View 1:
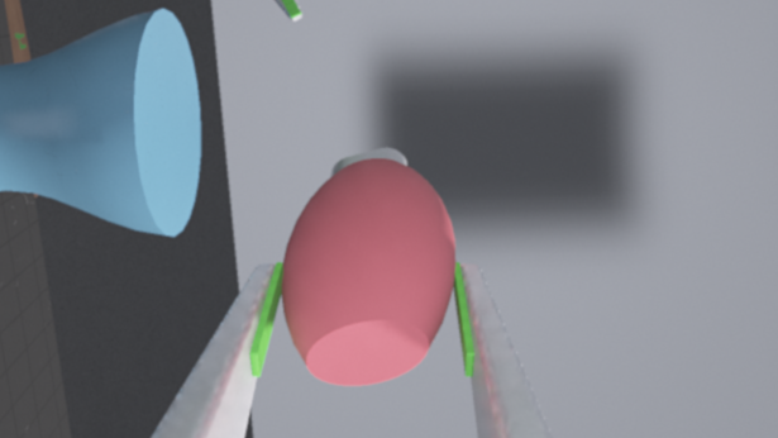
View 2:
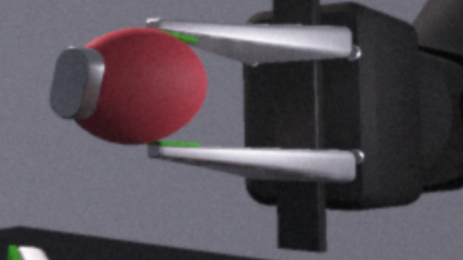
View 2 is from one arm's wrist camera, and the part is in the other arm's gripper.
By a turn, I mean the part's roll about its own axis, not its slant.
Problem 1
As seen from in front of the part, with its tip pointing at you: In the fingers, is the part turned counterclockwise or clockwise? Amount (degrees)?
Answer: clockwise, 14.9°
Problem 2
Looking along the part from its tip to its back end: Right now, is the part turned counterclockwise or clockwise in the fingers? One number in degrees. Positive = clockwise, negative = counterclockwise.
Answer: 14.9
